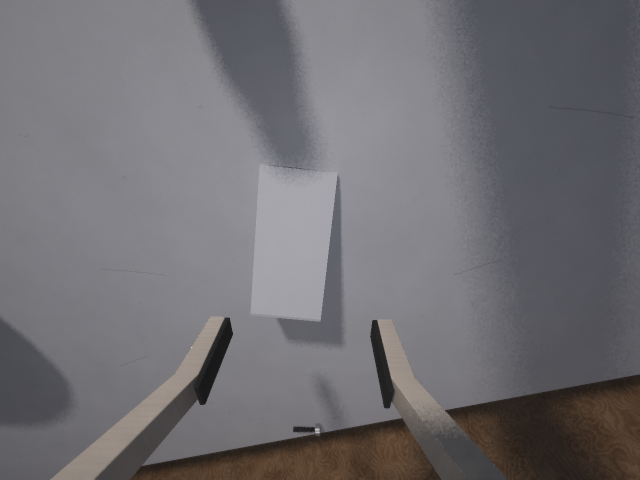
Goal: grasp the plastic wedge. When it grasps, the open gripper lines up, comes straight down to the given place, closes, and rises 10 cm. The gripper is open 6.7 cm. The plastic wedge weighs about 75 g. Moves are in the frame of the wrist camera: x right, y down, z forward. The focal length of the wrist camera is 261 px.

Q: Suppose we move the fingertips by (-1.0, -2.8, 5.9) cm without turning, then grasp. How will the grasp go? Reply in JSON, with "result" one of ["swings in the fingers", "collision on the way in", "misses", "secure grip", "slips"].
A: {"result": "secure grip"}

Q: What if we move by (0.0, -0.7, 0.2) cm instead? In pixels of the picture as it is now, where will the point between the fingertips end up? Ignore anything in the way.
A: (301, 311)

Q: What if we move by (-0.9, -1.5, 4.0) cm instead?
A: (292, 281)
